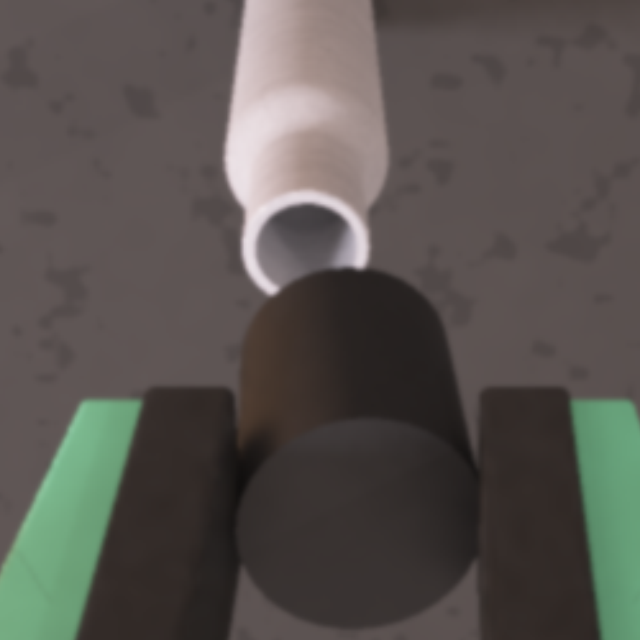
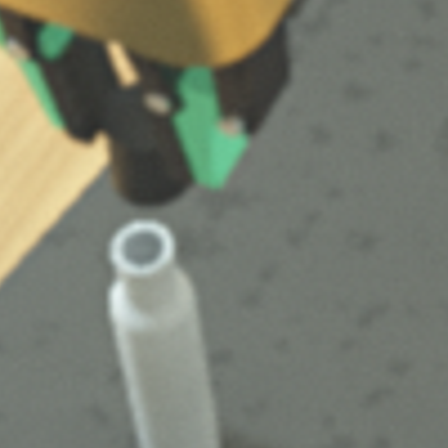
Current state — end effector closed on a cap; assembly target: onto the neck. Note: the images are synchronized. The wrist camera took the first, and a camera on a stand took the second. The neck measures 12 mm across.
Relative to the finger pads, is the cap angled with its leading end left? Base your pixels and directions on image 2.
Yes

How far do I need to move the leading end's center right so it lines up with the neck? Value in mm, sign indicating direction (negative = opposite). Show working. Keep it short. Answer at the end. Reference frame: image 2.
Leading end at [152, 174], neck at [142, 247]
Gap along the axis ≈ 24.9 mm
Pushed straight on, it lands at [164, 241]
Its miss has a component of 22.4 px right
Scale that way ≈ 4.92 px/mm
Offset = 22.4 / 4.92 = 4.6 mm
=> -4.6

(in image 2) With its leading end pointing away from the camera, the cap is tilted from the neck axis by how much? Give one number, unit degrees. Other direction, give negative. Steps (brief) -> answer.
If it were straight, the cap would be seen about 34° from end-on
It's seen about 34° from end-on
Its back end leans 34 - 34 = 0°
=> 0
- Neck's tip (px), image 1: [306, 249]
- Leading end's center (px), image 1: [345, 358]
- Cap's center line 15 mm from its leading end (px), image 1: [356, 470]
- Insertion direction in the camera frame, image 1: [-0.08, -0.33, 0.94]
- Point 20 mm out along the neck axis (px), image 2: [132, 194]
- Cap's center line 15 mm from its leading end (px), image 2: [146, 132]
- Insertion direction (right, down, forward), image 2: [-0.03, 0.59, 0.81]
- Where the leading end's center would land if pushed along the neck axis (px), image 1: [340, 217]

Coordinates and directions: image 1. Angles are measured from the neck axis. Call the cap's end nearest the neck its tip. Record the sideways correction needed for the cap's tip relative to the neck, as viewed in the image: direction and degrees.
Right, 2°
